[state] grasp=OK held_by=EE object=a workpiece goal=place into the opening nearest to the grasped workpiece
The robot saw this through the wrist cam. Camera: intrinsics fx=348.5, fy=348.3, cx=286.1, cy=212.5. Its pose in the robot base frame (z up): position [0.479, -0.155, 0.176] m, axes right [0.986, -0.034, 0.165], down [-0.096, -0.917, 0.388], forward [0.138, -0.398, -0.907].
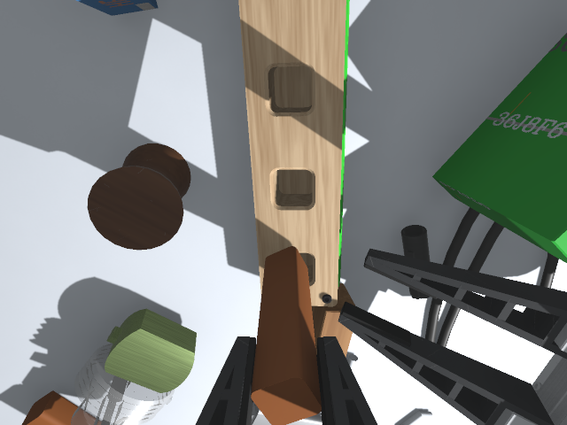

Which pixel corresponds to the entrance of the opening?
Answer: (294, 269)

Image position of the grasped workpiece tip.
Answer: (286, 264)

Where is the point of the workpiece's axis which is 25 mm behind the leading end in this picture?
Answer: (286, 295)

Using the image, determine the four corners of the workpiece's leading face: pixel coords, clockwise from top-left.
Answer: (263, 257), (294, 244), (309, 271), (279, 284)

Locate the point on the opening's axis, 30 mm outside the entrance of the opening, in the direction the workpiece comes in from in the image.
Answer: (288, 306)

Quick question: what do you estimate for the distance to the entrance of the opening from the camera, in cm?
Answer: 18.1 cm

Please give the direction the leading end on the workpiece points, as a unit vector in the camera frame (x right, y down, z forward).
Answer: [0.00, -0.40, 0.91]

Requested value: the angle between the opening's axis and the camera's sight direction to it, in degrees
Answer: 33

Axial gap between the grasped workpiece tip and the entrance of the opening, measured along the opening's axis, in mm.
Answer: 2.9 mm

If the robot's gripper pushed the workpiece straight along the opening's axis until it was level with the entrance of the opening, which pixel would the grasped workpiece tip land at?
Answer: (287, 261)

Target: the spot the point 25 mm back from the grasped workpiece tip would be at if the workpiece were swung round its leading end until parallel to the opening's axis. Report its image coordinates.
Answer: (280, 295)

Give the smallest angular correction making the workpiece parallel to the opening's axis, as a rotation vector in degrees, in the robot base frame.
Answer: [0, -6, 0]

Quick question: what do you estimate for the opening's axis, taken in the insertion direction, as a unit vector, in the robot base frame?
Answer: [0.27, 0.00, -0.96]

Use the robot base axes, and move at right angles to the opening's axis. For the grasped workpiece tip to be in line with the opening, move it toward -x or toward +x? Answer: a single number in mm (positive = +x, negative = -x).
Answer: 3.7

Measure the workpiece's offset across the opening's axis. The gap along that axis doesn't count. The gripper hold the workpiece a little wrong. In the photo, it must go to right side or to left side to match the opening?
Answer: Right side

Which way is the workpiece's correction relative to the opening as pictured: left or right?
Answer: Right

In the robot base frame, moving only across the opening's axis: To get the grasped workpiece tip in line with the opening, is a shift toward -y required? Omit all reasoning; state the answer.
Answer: yes

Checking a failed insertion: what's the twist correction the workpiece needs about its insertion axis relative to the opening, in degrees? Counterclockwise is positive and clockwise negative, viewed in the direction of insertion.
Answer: -24°

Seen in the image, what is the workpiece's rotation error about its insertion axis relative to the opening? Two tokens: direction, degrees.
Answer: anticlockwise 24

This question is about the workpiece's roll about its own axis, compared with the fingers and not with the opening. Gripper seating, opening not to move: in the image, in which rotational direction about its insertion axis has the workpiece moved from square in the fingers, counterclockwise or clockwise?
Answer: Counterclockwise

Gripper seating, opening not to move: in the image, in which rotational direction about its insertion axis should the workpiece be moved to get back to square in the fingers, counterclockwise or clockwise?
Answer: Clockwise

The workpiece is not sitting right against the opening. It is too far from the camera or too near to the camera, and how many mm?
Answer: Too near to the camera, by 3.7 mm.

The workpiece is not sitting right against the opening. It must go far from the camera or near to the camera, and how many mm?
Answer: Far from the camera, by 3.7 mm.

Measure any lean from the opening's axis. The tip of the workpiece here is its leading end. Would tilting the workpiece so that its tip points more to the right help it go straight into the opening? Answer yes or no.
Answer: yes

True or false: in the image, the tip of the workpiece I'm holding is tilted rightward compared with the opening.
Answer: False
